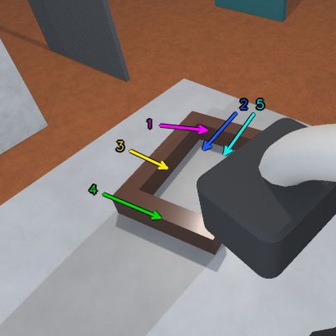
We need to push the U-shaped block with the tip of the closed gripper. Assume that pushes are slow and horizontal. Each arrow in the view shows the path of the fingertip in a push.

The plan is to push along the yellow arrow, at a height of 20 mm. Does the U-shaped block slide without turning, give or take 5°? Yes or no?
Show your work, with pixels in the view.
The push goes from [130, 150] to [166, 167].
In the view, it goes mostly right.
The center of mass is at [189, 167]. Projected to the push's height, it's at [188, 163].
The push's line passes below the center of mass.
Pushing right, below the center of mass, turns it counterclockwise.
Answer: No
